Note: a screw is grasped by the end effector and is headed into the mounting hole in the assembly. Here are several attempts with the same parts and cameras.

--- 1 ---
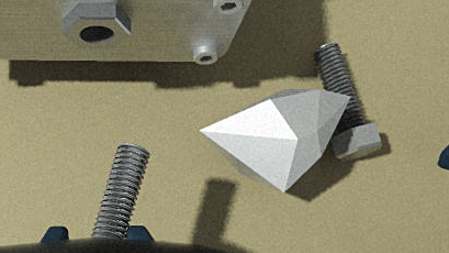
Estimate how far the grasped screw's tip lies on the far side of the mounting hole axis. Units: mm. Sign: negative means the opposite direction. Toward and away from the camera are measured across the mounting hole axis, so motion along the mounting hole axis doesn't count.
-1.7

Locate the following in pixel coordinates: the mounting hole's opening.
(96, 34)

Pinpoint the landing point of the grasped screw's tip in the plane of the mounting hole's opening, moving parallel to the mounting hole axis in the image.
(131, 30)

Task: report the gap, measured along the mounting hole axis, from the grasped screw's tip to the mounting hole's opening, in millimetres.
28.8 mm

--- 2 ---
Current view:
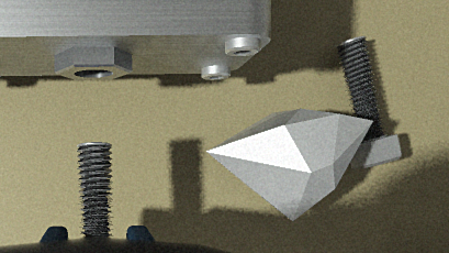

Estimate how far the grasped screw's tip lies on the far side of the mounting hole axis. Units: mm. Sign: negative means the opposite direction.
2.8

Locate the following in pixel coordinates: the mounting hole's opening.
(93, 73)

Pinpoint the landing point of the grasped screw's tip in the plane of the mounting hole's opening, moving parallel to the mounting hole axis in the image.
(92, 76)

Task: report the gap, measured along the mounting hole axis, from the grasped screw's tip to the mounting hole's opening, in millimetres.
14.4 mm

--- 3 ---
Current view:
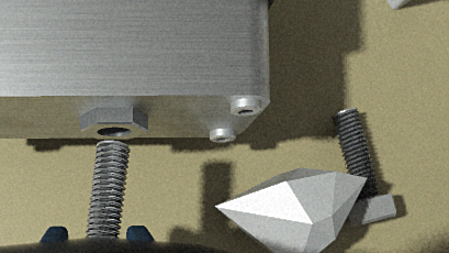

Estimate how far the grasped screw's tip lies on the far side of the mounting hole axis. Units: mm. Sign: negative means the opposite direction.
-6.5

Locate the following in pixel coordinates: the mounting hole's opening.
(114, 131)

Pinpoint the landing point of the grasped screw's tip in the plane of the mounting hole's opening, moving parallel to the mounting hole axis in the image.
(113, 124)

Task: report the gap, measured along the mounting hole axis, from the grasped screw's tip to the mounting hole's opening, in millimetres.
5.0 mm

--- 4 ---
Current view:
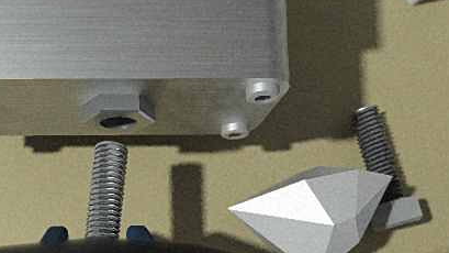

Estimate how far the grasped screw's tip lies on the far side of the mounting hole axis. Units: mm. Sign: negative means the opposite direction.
7.7

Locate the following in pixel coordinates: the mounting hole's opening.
(118, 123)

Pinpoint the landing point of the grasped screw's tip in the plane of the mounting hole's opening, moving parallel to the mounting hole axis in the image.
(111, 134)

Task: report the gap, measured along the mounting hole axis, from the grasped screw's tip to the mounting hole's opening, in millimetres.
3.3 mm

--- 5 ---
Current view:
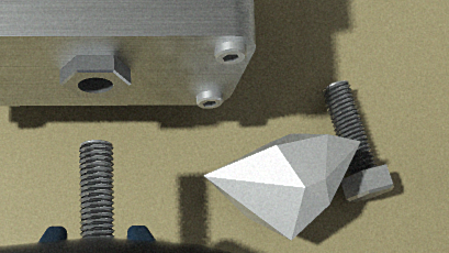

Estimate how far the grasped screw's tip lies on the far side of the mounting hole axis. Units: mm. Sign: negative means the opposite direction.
0.0

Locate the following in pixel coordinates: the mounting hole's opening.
(95, 85)

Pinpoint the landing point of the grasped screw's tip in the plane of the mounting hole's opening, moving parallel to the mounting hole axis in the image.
(95, 85)

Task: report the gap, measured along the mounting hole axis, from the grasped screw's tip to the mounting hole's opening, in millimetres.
14.2 mm
